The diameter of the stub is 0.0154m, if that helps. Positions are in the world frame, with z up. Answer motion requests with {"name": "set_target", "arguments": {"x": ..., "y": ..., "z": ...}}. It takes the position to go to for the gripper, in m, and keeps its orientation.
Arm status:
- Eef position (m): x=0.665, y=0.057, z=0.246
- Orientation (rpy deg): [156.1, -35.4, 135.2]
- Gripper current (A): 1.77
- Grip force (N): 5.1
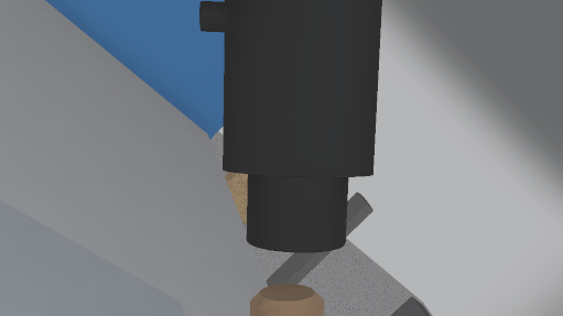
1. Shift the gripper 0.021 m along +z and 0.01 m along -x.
{"name": "set_target", "arguments": {"x": 0.655, "y": 0.057, "z": 0.267}}
